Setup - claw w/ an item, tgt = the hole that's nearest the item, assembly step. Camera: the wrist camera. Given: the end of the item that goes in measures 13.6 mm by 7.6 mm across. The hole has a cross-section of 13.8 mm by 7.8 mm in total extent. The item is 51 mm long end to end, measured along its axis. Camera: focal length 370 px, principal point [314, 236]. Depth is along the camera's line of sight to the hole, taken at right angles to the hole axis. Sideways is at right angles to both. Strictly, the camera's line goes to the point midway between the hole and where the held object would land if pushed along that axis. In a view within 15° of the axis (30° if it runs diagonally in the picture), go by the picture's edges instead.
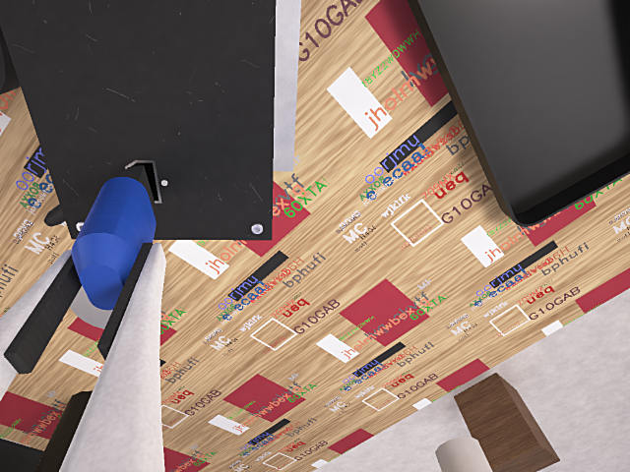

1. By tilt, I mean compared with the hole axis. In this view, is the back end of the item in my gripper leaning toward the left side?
No

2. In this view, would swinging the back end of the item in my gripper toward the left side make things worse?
No

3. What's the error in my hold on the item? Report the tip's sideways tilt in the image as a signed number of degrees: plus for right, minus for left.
-7°

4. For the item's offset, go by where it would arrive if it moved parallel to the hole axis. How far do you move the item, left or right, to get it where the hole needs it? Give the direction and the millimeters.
0.9 mm right

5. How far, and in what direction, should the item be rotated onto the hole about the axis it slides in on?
6 degrees clockwise

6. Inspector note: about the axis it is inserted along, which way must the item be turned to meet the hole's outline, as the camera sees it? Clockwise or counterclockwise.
clockwise

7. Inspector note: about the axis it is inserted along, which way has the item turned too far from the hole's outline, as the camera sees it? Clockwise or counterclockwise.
counterclockwise
